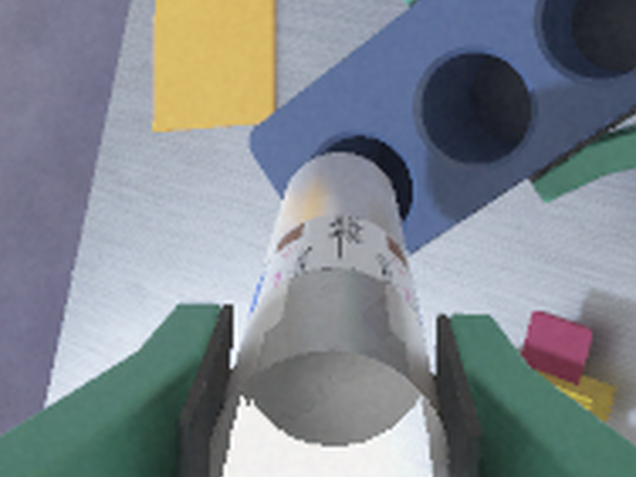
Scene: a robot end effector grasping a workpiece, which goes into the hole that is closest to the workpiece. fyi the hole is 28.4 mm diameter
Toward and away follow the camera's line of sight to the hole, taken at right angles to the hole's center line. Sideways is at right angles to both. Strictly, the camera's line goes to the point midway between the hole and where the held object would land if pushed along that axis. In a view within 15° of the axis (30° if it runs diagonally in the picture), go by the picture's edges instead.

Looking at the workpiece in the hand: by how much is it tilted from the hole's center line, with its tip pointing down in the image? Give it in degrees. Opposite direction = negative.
-12

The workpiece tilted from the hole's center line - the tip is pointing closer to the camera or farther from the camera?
Farther

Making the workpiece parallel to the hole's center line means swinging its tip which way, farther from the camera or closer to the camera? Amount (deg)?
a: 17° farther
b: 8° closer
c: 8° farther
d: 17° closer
d

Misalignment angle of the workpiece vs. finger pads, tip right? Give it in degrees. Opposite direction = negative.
0

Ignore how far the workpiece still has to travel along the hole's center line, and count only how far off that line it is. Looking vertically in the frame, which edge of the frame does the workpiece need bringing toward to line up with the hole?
The top edge

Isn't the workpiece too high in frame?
No

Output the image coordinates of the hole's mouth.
(359, 190)

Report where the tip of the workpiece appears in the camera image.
(339, 207)

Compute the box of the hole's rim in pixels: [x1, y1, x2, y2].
[309, 136, 411, 243]

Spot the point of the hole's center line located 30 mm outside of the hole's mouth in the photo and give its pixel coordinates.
(316, 208)

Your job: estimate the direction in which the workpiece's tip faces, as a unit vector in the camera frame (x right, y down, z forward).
[0.00, -0.15, 0.99]

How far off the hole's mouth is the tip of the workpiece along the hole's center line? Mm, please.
18.5 mm

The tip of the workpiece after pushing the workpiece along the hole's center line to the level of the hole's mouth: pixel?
(364, 196)

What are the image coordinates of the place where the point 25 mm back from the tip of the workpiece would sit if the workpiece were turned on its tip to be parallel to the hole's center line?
(300, 226)
